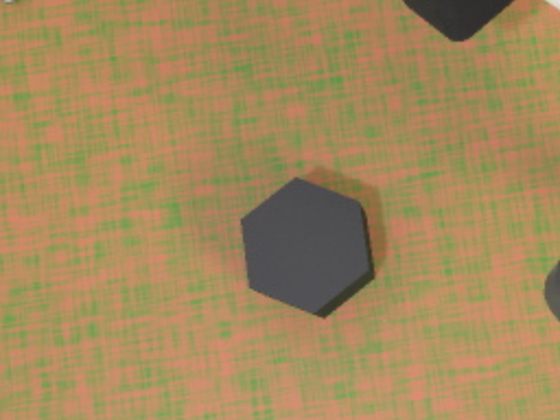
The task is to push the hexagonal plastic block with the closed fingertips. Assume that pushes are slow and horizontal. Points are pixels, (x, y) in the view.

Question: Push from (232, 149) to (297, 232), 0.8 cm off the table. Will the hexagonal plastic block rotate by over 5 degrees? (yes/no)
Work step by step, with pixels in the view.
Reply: In the view, it goes mostly down.
The center of mass is at (310, 249). Projected to the push's height, it's at (313, 252).
The push's line passes through the center of mass.
Pushing down, through the center of mass, slides it with almost no turn.
Answer: no
